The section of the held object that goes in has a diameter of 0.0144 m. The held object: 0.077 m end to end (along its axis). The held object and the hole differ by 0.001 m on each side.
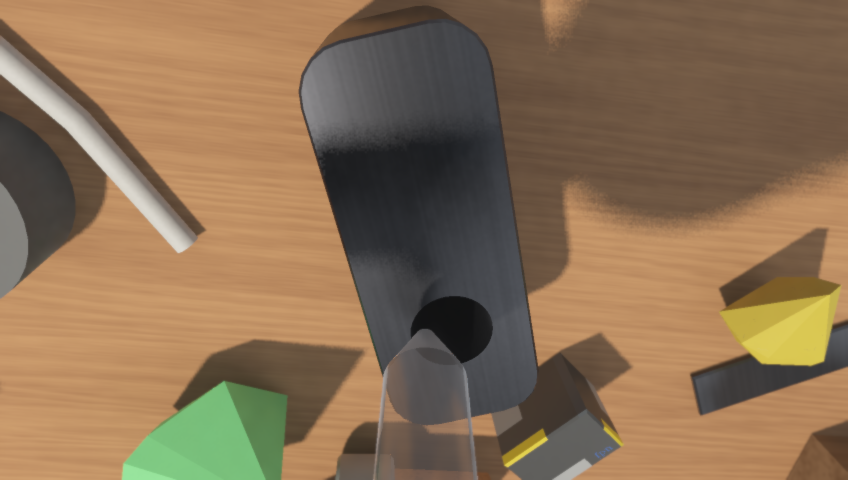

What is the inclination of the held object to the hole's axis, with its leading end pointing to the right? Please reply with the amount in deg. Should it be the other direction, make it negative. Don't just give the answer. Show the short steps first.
Leading end at (425,336)
30 mm back along its center line: (425,460)
If it were straight, that would be at (440,457)
The difference has a component of 15.1 px to the left
At about 6.97 px/mm, that's 15.1 / 6.97 = 2.2 mm
Its back end leans asin(2.2 / 30) = 4° that way, so its leading end points to the right
So: 4
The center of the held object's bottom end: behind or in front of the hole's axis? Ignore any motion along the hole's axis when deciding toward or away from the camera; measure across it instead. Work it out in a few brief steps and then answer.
Leading end at (425,336), hole at (451,331)
Gap along the axis ≈ 3.8 mm
Pushed straight in, it lands at (423,325)
Its miss has a component of 10.5 px toward the viewer
Scale that way ≈ 4.21 px/mm
Offset = 10.5 / 4.21 = 2.5 mm
So: in front
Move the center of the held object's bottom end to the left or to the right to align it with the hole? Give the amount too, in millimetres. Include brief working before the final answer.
Leading end at (425,336), hole at (451,331)
Gap along the axis ≈ 3.8 mm
Pushed straight in, it lands at (423,325)
Its miss has a component of 26.8 px to the left
Scale that way ≈ 5.06 px/mm
Offset = 26.8 / 5.06 = 5.3 mm
So: right, 5.3 mm
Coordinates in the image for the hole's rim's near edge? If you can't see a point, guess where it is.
(446,296)
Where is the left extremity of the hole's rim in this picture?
(410,338)
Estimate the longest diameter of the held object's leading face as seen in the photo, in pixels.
19 px
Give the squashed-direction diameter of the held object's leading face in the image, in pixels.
15 px
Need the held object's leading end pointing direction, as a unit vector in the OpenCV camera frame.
[0.00, -0.44, 0.90]
